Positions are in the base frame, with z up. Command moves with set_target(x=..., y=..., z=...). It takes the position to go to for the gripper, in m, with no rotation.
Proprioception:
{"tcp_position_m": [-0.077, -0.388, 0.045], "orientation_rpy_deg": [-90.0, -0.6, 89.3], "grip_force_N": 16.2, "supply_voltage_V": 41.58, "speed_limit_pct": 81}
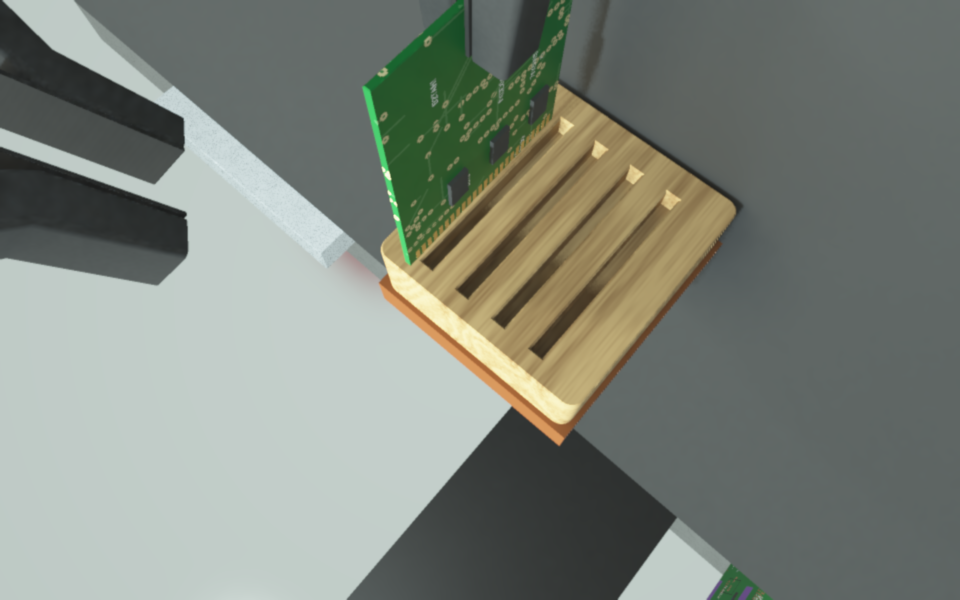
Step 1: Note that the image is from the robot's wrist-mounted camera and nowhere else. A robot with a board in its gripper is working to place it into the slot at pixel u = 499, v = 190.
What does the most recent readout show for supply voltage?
41.58 V
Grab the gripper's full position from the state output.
[-0.077, -0.388, 0.045]
